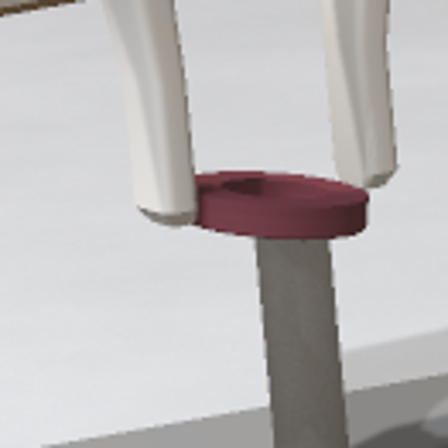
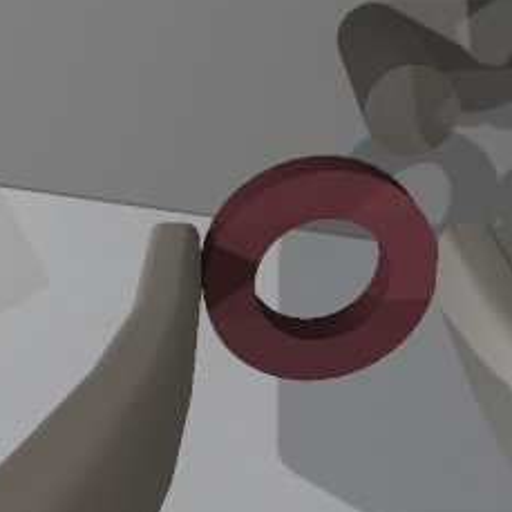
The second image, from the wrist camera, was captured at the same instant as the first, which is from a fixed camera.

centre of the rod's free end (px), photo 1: (291, 234)
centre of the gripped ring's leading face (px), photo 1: (272, 222)
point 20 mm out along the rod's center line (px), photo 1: (277, 79)
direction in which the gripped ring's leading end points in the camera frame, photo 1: [-0.08, 0.99, 0.12]
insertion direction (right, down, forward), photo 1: [0.08, 0.98, 0.16]
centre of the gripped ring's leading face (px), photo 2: (313, 261)
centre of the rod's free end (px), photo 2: (411, 111)
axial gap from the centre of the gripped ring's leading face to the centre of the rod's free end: 5.4 mm
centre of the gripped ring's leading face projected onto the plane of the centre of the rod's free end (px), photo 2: (310, 239)
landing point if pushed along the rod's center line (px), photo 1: (276, 264)
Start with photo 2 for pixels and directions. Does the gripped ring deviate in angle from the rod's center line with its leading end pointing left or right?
left
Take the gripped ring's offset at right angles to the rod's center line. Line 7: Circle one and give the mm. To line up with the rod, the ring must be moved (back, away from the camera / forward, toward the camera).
Forward, toward the camera, 10.4 mm
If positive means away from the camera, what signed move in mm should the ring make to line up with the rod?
-10.4 mm
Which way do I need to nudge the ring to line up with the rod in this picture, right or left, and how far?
Right, 13.7 mm
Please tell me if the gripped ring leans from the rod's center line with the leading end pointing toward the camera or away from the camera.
toward
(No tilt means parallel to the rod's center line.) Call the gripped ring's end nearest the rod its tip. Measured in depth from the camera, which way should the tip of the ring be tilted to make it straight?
Away from the camera
